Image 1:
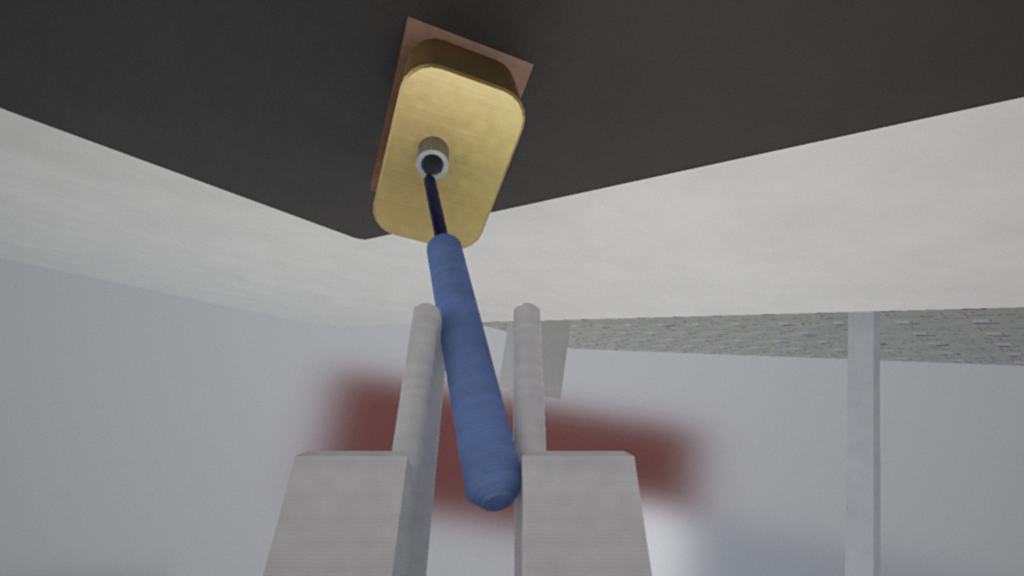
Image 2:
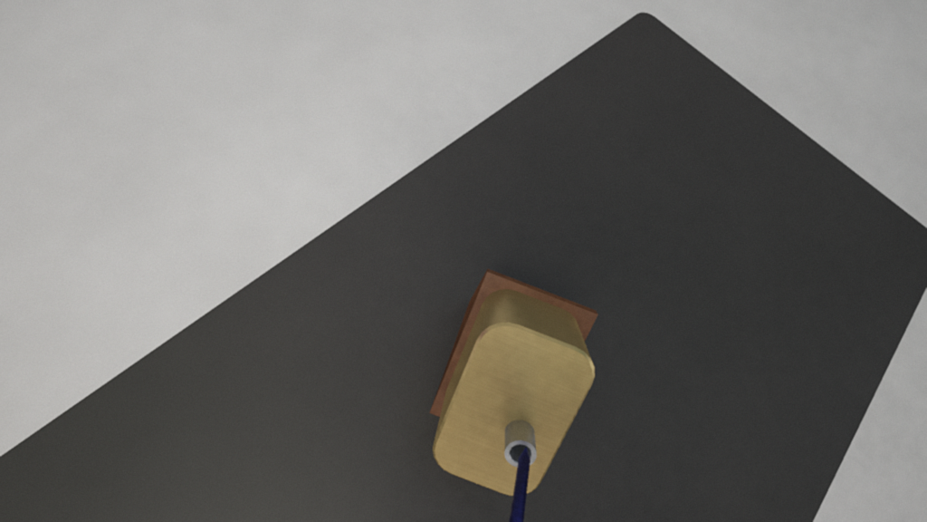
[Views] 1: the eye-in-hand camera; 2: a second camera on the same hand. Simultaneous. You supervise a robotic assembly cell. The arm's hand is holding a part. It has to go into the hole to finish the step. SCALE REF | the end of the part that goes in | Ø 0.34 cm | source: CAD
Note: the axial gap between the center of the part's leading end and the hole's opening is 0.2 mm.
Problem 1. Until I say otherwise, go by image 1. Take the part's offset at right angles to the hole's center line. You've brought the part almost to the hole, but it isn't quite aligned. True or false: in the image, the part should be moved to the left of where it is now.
False
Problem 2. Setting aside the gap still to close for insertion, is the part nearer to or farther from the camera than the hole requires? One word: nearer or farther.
farther
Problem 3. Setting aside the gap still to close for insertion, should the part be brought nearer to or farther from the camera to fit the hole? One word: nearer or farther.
nearer
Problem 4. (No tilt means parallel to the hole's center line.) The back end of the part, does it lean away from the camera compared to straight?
No
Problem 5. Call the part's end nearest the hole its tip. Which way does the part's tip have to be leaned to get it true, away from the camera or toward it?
Toward
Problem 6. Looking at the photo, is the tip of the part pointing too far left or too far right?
It's pointing too far left.
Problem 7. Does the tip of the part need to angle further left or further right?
Further right
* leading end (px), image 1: (428, 172)
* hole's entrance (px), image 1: (432, 165)
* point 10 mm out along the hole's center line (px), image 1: (431, 180)
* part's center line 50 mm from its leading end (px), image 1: (449, 273)
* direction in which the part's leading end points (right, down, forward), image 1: [-0.22, -0.60, 0.77]
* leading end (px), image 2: (526, 448)
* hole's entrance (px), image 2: (520, 454)
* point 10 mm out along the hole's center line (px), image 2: (521, 479)
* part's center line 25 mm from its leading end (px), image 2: (516, 517)
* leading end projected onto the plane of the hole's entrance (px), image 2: (526, 447)
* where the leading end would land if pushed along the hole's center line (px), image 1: (428, 172)
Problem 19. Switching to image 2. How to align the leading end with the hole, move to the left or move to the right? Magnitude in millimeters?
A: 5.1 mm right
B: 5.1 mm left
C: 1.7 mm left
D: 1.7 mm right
C
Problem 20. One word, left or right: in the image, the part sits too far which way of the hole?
right
